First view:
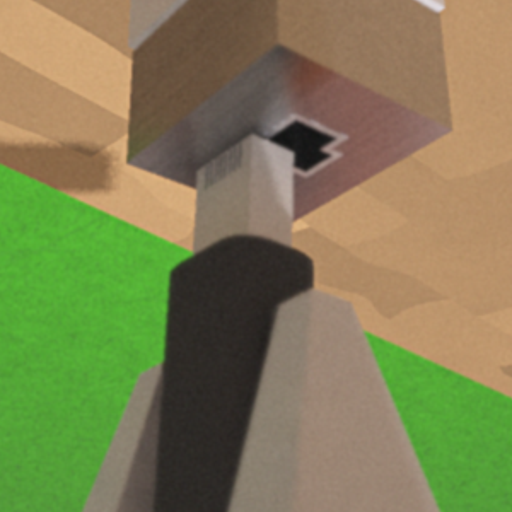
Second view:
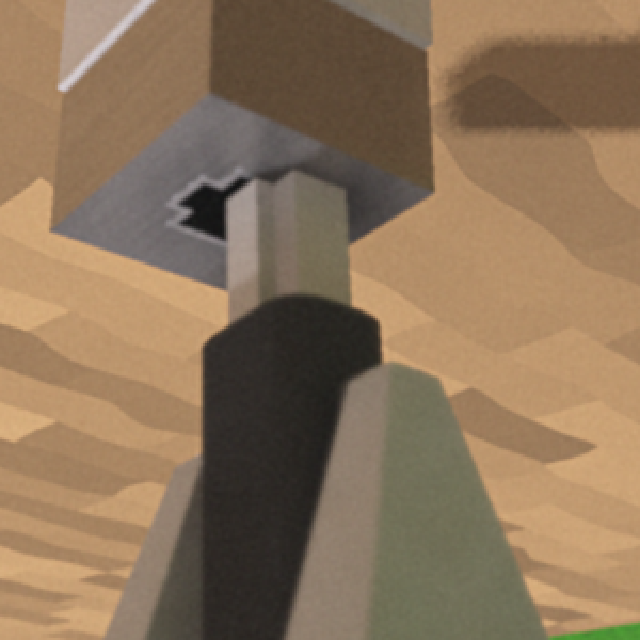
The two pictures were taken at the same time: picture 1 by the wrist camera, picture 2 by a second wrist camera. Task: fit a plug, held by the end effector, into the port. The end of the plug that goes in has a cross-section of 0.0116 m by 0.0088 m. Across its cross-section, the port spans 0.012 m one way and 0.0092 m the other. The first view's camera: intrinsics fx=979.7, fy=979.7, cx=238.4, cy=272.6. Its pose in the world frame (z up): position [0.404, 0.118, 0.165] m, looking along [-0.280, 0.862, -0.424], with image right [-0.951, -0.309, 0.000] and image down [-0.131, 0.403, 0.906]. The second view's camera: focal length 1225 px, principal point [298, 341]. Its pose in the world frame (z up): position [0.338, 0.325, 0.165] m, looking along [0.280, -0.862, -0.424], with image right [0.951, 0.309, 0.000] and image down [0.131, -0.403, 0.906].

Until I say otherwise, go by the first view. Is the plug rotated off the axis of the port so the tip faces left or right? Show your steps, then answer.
Tip at [244, 160]
30 mm back along its center line: [236, 382]
If it were straight, that would be at [245, 382]
The difference has a component of 8.9 px left
At about 8.63 px/mm, that's 8.9 / 8.63 = 1.0 mm
Its tail end leans asin(1.0 / 30) = 2° that way, so its tip points right
Final answer: Right
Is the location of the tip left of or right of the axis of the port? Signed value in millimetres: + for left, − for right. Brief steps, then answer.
Tip at [244, 160], port at [286, 149]
Gap along the axis ≈ 0.4 mm
Pushed straight in, it lands at [244, 157]
Its miss has a component of 41.6 px left
Scale that way ≈ 7.82 px/mm
Offset = 41.6 / 7.82 = 5.3 mm
Final answer: 5.3
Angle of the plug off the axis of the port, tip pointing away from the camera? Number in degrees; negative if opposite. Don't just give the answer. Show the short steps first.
Tip at [244, 160]
30 mm back along its center line: [236, 382]
If it were straight, that would be at [245, 382]
The difference has a component of 0.5 px away from the camera
At about 2.79 px/mm, that's 0.5 / 2.79 = 0.2 mm
Its tail end leans asin(0.2 / 30) = 0° that way
Final answer: 0
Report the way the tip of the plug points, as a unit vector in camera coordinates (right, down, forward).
[0.03, -0.91, 0.42]
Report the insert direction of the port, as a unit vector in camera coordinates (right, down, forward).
[0.00, -0.91, 0.42]
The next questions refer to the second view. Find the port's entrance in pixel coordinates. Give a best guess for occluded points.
[235, 210]
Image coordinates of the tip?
[285, 203]
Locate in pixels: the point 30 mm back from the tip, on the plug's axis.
[294, 479]
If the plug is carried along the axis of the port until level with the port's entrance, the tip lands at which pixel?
[285, 200]
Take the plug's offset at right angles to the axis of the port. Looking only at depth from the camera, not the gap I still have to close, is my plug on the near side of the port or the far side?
It's on the near side.
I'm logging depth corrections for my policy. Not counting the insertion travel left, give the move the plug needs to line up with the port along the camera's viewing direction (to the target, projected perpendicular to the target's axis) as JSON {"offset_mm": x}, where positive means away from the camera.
{"offset_mm": 2.2}
